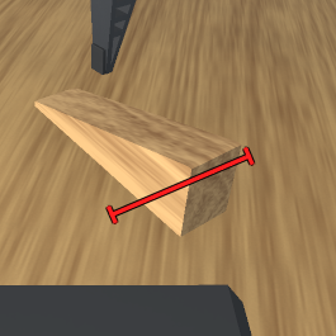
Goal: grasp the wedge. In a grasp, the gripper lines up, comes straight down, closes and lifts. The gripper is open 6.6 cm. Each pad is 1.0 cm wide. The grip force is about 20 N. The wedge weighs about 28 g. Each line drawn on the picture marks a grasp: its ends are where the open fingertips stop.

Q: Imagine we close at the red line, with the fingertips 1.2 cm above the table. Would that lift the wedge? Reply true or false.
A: true
